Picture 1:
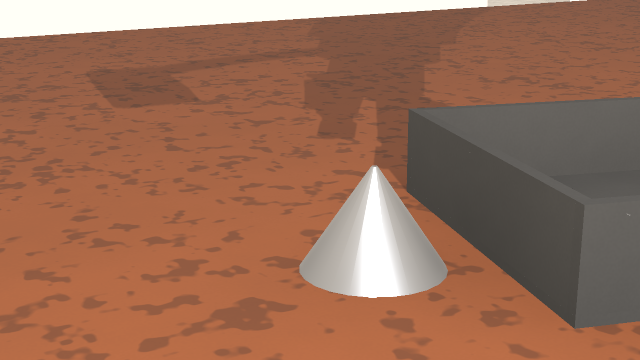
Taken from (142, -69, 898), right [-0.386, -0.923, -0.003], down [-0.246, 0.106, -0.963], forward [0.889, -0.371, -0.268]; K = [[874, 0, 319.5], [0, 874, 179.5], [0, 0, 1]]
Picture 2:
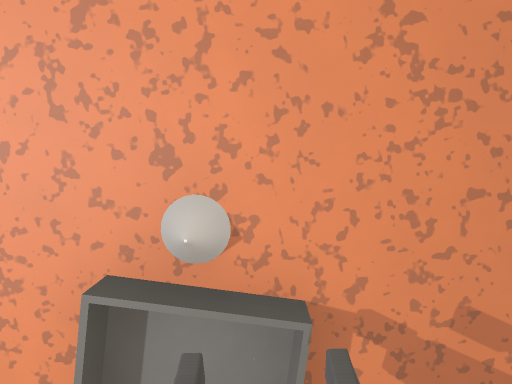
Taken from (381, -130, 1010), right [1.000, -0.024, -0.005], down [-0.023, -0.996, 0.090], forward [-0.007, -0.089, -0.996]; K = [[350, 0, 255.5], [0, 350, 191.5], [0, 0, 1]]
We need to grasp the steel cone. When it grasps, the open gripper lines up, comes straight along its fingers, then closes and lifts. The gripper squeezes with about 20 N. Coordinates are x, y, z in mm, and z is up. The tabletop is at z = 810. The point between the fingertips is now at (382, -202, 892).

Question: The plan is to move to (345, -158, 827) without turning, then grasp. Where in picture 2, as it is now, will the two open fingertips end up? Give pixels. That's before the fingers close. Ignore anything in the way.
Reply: (149, 216) and (230, 213)

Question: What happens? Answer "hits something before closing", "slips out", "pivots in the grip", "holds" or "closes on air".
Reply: slips out

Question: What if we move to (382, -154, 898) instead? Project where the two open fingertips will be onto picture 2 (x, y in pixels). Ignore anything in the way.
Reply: (195, 237) and (328, 233)

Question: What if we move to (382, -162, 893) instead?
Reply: (199, 256) and (324, 252)

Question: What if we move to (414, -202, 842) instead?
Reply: (284, 306) and (371, 303)

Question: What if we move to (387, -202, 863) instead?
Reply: (227, 327) and (325, 324)

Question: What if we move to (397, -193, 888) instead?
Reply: (247, 337) and (365, 333)

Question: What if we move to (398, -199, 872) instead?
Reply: (251, 329) and (355, 326)
